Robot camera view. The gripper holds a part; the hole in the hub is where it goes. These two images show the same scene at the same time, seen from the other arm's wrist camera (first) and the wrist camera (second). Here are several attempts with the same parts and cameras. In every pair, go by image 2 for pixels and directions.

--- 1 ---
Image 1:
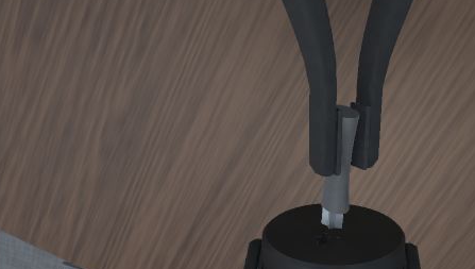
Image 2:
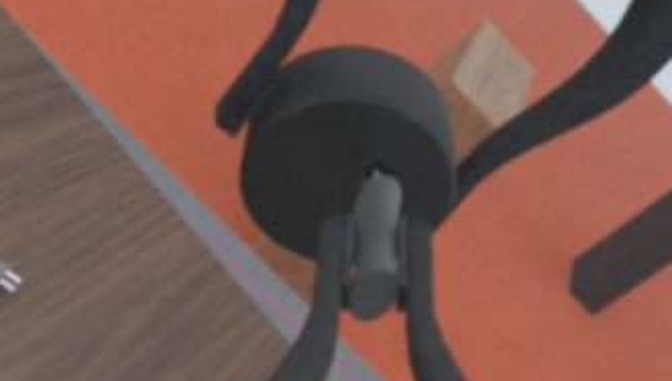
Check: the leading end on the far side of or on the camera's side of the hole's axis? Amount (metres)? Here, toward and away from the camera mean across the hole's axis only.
0.0029 m to the camera's side

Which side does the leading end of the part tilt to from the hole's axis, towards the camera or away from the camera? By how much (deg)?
3° away

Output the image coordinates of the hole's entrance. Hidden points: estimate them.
(377, 176)

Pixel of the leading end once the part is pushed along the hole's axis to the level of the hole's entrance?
(378, 162)

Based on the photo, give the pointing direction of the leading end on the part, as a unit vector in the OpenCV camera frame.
[-0.01, -0.56, 0.83]

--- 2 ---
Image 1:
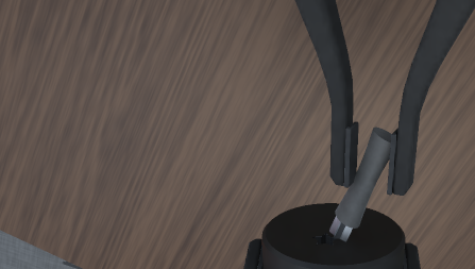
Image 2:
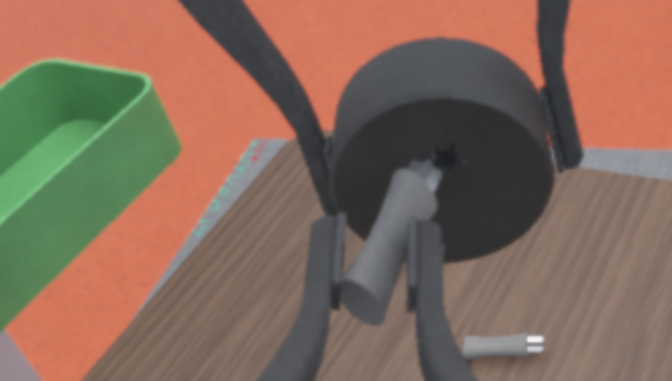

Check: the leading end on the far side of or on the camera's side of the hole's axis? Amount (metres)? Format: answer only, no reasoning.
0.0009 m to the far side

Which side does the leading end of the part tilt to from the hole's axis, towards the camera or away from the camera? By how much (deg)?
6° towards

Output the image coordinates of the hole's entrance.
(446, 160)

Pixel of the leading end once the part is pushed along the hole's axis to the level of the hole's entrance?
(426, 165)

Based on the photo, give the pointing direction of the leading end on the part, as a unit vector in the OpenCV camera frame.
[0.34, -0.68, 0.65]

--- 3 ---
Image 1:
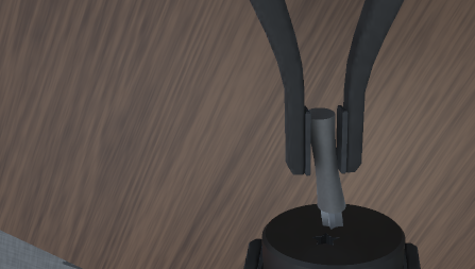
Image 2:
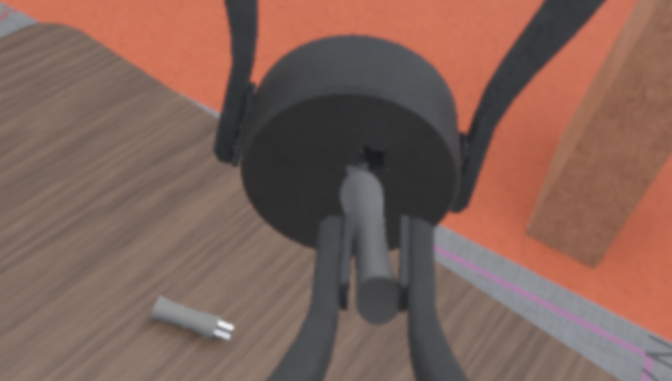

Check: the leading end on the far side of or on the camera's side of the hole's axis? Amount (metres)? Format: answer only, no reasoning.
0.0004 m to the camera's side

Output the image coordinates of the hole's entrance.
(371, 160)

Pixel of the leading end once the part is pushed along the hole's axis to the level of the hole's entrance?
(359, 157)

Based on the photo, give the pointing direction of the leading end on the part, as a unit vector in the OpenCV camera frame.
[-0.15, -0.63, 0.76]

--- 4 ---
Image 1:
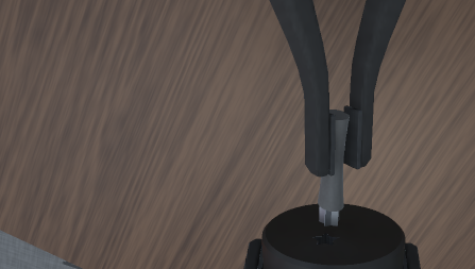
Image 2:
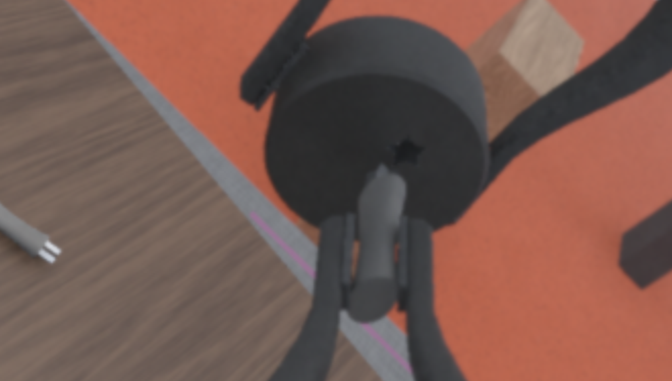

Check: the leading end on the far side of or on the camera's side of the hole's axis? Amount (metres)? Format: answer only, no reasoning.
0.0030 m to the far side

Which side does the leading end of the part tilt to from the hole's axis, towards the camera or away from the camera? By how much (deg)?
1° away

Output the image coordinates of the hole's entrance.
(406, 152)

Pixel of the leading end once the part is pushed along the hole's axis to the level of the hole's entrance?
(384, 166)

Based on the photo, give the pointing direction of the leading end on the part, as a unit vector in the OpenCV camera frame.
[0.03, -0.62, 0.78]

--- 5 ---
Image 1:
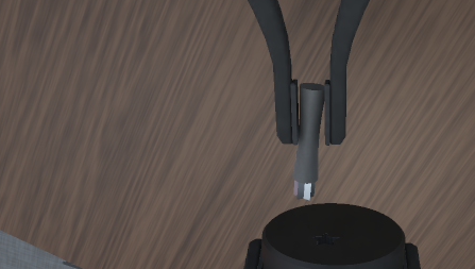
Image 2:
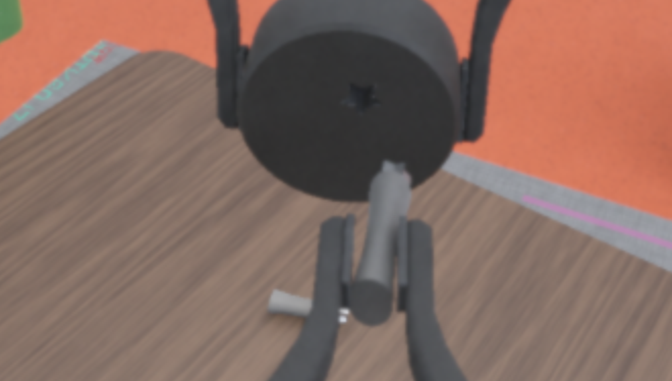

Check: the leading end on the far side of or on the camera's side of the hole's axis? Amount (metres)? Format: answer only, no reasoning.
0.0081 m to the far side

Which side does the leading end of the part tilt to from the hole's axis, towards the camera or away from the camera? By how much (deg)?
2° towards

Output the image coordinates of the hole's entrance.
(361, 98)

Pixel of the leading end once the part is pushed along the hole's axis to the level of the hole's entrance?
(396, 141)

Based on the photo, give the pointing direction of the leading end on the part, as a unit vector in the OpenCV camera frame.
[0.10, -0.66, 0.74]

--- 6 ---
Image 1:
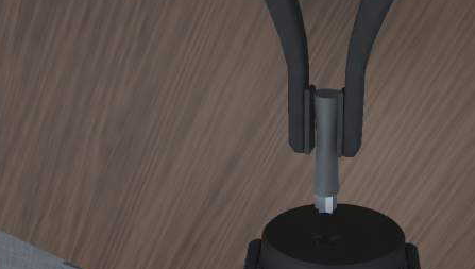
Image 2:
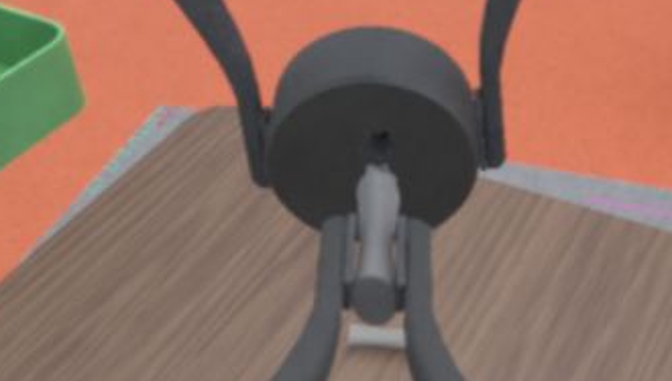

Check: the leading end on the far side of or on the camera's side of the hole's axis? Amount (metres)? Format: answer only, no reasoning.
0.0002 m to the camera's side

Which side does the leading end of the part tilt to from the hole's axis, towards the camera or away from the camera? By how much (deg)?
0°

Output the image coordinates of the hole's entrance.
(380, 143)

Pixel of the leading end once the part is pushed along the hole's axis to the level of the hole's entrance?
(380, 142)

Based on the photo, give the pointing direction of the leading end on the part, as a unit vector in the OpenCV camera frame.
[-0.01, -0.64, 0.77]
